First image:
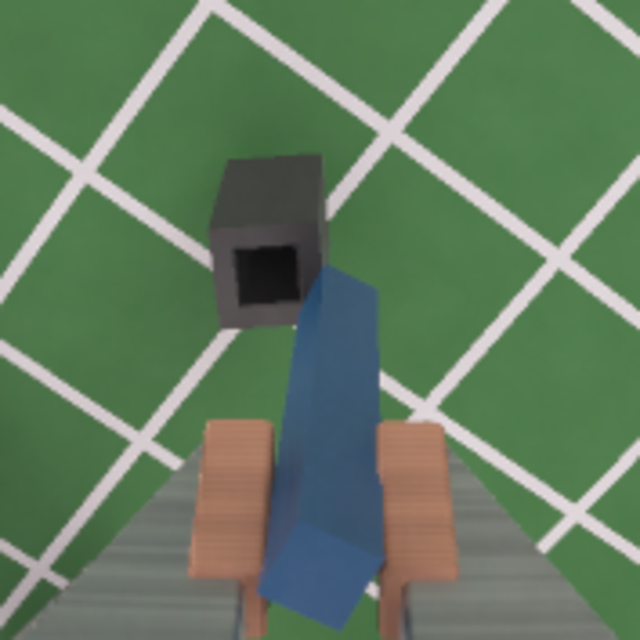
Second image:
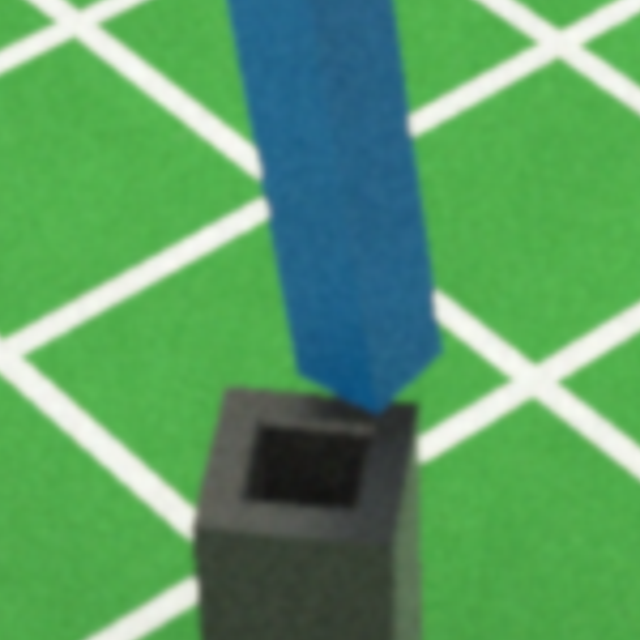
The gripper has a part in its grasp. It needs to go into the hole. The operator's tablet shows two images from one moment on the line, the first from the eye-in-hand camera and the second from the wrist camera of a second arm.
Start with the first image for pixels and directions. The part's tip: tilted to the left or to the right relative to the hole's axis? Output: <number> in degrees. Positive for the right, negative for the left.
1
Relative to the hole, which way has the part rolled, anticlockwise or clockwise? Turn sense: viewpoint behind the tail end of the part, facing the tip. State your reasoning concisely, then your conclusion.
Across its tip, its midline runs from [312, 287] to [363, 313]
Matched to the hole, that would run from [309, 302] to [366, 298]
So it's rolled about 31° clockwise
Final answer: clockwise
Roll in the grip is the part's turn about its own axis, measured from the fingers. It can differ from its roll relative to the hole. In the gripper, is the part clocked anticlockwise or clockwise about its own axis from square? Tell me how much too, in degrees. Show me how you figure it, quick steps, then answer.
Across its tip, its midline runs from [312, 287] to [363, 313]
Square in the fingers, that would run from [308, 299] to [366, 300]
So it's rolled about 26° clockwise
Final answer: clockwise, 26°
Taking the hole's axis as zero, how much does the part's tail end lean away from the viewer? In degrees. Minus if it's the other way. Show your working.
If it were straight, the part would be seen about 23° from end-on
It's seen about 17° from end-on
Its tail end leans 23 - 17 = 6° toward the viewer, so its tip points away from the viewer
Final answer: -6
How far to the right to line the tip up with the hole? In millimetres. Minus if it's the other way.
-9.2
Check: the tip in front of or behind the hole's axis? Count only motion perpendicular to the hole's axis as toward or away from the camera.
behind
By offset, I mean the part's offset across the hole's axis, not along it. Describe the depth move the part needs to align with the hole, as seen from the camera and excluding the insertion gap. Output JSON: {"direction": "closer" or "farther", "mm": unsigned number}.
{"direction": "closer", "mm": 1.8}
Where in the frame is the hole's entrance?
[268, 276]
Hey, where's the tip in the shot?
[337, 300]
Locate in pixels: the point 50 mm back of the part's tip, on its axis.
[327, 456]
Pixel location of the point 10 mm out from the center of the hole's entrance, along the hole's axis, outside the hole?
[263, 307]
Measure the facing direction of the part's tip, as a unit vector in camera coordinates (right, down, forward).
[0.02, -0.28, 0.96]
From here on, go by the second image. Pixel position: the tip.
[370, 363]
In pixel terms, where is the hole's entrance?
[307, 463]
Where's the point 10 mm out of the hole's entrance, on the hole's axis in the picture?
[302, 358]
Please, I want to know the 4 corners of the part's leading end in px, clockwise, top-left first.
[297, 375], [363, 315], [443, 352], [377, 414]
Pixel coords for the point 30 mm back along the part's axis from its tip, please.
[313, 18]
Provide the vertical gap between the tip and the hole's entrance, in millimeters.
1.7 mm
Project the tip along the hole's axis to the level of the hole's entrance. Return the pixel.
[370, 381]
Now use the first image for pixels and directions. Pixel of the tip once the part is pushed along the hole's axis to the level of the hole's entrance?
[338, 295]
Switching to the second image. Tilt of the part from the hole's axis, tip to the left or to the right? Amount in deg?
right, 6°
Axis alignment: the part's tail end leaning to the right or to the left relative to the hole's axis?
left
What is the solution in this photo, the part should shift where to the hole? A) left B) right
A
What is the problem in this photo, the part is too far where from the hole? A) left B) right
B
